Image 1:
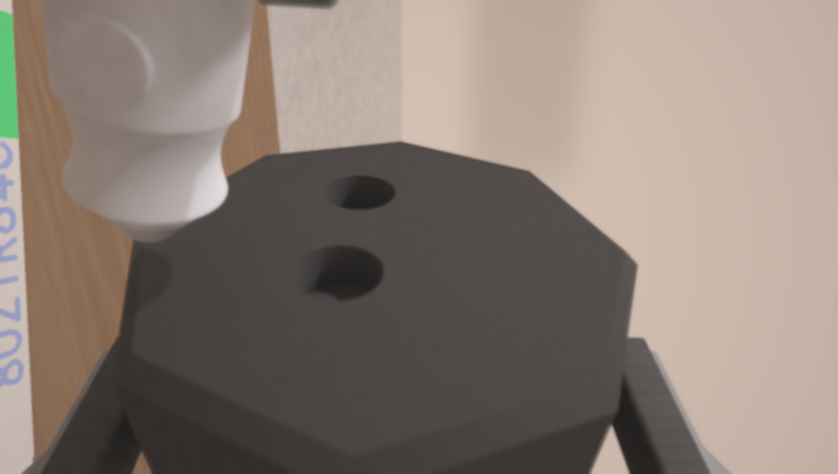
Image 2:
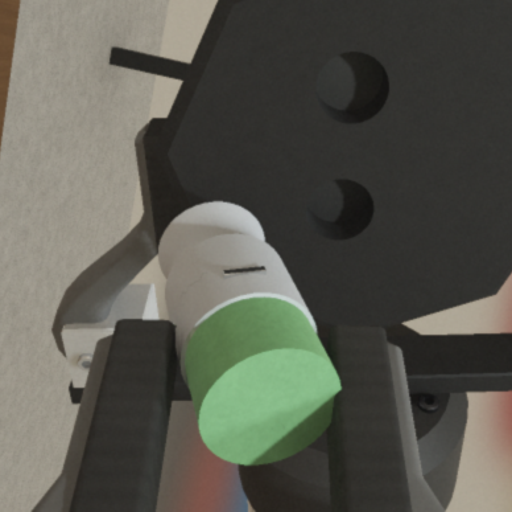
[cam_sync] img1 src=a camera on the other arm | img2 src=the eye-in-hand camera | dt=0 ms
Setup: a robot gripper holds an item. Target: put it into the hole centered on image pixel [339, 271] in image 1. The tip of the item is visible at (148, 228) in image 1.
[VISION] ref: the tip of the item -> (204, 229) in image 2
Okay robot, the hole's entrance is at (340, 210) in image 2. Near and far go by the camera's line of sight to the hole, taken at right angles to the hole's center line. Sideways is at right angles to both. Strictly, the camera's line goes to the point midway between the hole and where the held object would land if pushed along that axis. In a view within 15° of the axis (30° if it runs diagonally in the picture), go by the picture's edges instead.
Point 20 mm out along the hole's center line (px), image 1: (331, 121)
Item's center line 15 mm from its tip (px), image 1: (152, 112)
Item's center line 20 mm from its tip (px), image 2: (230, 299)
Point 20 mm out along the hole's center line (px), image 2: (352, 273)
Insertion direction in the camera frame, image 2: [-0.06, -0.42, 0.90]
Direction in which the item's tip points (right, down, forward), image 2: [-0.32, -0.42, 0.85]
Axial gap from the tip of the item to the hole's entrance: 5.9 mm
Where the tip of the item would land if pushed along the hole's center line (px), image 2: (208, 212)
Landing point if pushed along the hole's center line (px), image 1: (160, 268)
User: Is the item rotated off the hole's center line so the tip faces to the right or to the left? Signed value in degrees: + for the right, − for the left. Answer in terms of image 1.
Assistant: -14
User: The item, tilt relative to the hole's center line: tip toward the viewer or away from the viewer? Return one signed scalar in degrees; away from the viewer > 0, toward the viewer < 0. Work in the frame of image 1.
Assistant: +6
